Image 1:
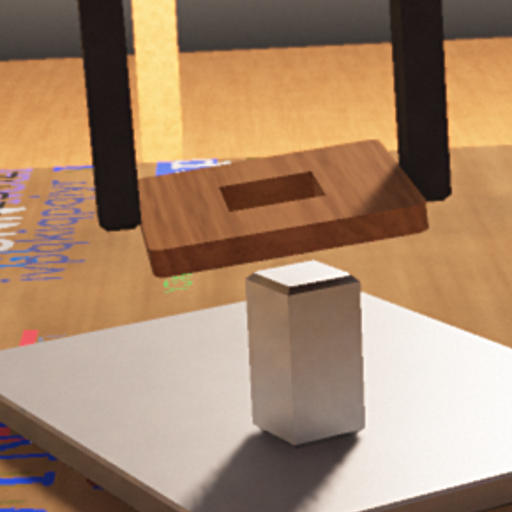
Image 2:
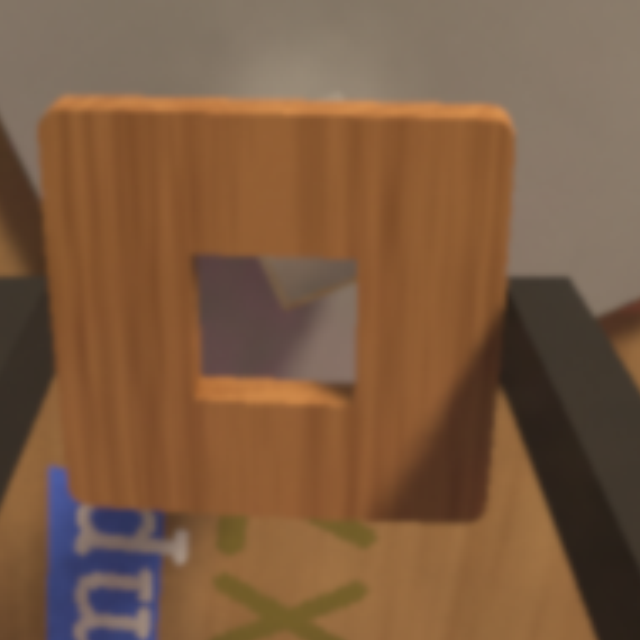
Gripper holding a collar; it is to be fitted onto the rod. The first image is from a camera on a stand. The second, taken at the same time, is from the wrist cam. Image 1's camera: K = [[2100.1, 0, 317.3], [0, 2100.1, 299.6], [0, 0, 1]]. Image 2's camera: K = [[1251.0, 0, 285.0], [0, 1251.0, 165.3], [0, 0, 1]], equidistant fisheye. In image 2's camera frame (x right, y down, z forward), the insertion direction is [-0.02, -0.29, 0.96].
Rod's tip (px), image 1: [302, 273]
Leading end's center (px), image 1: [275, 218]
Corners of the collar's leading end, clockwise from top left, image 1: [134, 205], [381, 163], [431, 231], [154, 280]
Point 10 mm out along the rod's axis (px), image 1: [299, 216]
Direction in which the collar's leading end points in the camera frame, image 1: [0.13, 0.94, 0.33]
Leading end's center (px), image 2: [277, 310]
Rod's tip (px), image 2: [319, 235]
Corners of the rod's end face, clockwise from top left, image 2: [246, 208], [349, 165], [391, 262], [289, 302]
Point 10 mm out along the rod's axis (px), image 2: [323, 269]
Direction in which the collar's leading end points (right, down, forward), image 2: [0.08, -0.34, 0.94]
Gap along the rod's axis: 11.1 mm
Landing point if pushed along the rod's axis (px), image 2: [276, 270]
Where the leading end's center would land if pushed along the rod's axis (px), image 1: [278, 281]
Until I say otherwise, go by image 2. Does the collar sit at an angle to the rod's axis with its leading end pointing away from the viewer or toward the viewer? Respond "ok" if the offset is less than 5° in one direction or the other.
ok
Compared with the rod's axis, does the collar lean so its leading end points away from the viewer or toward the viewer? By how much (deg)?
Toward, 2°
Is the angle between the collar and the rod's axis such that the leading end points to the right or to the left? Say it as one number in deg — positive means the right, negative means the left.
6
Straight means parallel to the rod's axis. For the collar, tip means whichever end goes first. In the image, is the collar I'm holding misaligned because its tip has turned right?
Yes
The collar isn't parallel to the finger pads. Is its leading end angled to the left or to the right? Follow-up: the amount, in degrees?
Right, 5°
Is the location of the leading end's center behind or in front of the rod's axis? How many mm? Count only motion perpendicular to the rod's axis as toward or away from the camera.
Behind, 3.7 mm
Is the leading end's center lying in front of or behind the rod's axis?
Behind
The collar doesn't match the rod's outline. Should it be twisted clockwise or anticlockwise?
anticlockwise
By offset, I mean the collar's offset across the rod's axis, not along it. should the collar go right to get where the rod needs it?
yes
